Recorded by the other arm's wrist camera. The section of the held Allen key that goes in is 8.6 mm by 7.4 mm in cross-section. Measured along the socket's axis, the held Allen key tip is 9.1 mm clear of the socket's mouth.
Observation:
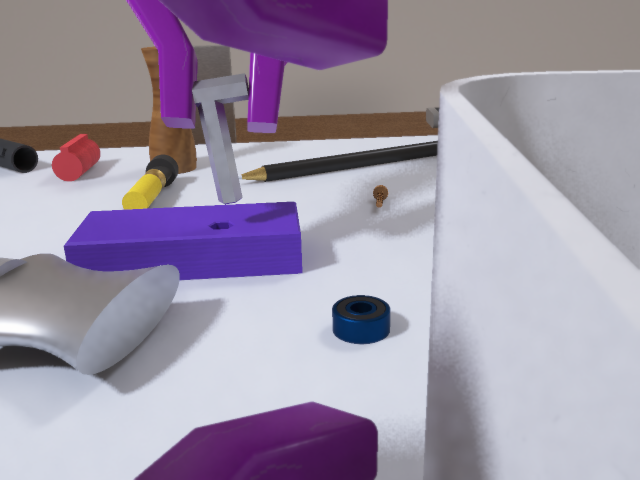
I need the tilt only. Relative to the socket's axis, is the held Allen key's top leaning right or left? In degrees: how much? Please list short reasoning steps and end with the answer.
Tip at (230, 200)
30 mm back along its center line: (212, 116)
If it were straight, that would be at (224, 114)
The difference has a component of 11.5 px left
At about 3.03 px/mm, that's 11.5 / 3.03 = 3.8 mm
Its top leans asin(3.8 / 30) = 7° that way, so its tip points right
=> Left, 7°
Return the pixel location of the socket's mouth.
(221, 225)
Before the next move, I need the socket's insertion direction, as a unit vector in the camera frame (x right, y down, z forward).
[0.03, 0.93, 0.36]
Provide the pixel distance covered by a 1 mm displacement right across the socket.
2.8
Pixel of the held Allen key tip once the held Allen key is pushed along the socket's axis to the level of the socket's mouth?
(232, 224)
